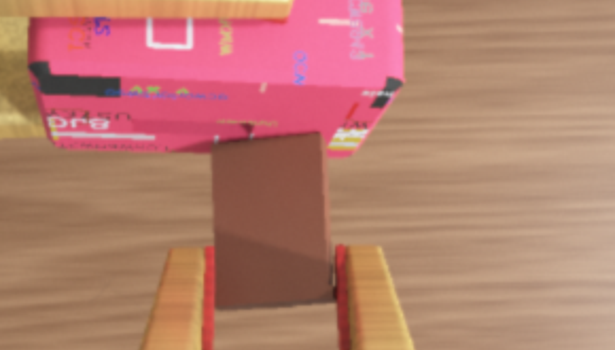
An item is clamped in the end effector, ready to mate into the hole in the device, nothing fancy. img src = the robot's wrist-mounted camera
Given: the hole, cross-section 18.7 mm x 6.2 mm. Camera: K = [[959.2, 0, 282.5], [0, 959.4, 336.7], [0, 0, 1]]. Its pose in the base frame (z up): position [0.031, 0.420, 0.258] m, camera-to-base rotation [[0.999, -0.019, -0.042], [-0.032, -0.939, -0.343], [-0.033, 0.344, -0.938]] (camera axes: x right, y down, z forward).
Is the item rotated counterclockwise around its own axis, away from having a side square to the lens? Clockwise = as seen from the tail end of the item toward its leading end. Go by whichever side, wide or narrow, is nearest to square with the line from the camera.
Yes
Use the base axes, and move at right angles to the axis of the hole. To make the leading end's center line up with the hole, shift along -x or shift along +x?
-x
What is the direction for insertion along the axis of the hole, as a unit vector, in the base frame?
[0.00, 0.89, -0.46]
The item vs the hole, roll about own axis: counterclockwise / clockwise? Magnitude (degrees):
20.4° counterclockwise
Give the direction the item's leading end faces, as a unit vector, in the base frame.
[-0.03, 0.89, -0.45]
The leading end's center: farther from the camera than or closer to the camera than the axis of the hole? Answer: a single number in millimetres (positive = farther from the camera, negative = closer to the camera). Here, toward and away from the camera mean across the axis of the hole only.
5
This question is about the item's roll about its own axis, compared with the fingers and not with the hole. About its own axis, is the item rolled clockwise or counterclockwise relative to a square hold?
Counterclockwise
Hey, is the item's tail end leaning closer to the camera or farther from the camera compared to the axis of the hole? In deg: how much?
0.5° farther
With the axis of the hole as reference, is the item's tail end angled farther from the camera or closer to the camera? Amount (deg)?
0.5° farther
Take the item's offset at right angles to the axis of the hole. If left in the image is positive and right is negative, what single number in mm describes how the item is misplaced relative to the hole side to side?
-12 mm
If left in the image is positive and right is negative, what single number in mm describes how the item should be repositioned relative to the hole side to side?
+12 mm
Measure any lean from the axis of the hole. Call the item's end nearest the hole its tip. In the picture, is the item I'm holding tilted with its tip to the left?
Yes
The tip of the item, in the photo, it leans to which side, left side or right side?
left
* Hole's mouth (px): (192, 128)
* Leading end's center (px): (268, 142)
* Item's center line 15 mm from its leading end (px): (272, 233)
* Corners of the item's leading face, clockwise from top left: (210, 142), (320, 130), (326, 141), (219, 152)
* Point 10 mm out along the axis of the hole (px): (193, 190)
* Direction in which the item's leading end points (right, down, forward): [-0.04, -0.99, 0.11]
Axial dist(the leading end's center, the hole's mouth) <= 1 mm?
Yes
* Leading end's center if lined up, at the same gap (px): (192, 130)
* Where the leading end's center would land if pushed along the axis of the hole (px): (268, 139)
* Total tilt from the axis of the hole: 1.7°
